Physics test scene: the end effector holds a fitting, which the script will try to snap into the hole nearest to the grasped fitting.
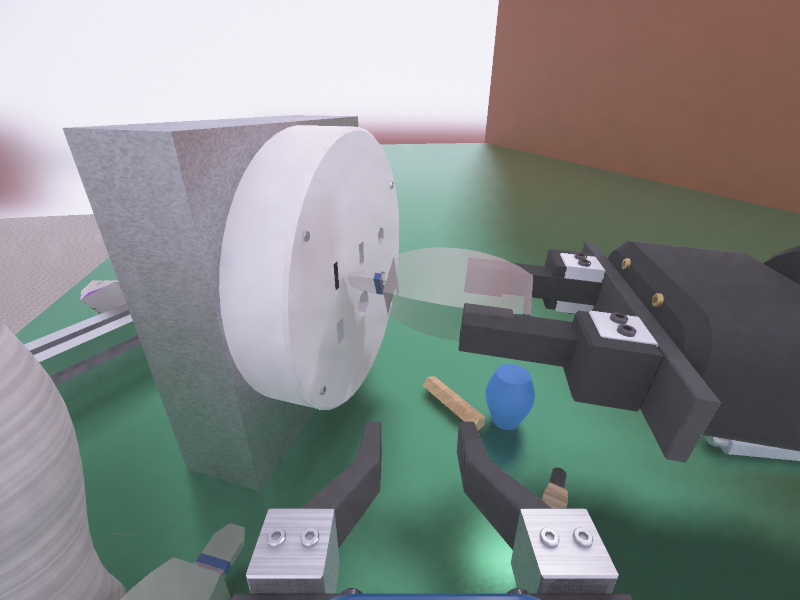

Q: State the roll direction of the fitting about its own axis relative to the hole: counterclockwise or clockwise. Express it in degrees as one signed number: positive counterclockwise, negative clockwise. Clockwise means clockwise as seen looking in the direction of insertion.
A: 30
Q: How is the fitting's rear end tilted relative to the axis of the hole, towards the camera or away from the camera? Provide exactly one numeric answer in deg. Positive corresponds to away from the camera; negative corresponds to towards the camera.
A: 4
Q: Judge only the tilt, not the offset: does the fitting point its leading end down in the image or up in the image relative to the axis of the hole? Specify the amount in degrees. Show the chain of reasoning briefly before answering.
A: Leading end at (349, 279)
50 mm back along its center line: (457, 296)
If it were straight, that would be at (457, 294)
The difference has a component of 2.0 px down in the image
At about 2.32 px/mm, that's 2.0 / 2.32 = 0.9 mm
Its rear end leans asin(0.9 / 50) = 1° that way, so its leading end points up in the image
Answer: 1 degree up
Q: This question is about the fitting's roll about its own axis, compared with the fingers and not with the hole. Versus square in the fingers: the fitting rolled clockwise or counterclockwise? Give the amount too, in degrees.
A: 30 degrees counterclockwise
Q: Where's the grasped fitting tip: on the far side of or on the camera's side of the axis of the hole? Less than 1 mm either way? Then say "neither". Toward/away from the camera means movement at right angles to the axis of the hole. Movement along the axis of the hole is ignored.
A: far side
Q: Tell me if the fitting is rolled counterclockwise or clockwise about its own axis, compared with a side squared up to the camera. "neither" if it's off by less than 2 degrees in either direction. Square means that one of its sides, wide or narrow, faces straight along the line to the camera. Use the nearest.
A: clockwise
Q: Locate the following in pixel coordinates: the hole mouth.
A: (336, 276)
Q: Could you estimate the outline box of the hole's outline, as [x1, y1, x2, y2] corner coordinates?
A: [333, 261, 339, 290]
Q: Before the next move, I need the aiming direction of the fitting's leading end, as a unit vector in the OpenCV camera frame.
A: [-0.97, -0.16, 0.18]
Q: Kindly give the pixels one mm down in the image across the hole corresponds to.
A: 2.3
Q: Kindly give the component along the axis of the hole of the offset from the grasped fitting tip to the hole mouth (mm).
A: 2.2
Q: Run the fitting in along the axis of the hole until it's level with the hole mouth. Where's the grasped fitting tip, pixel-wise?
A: (344, 278)
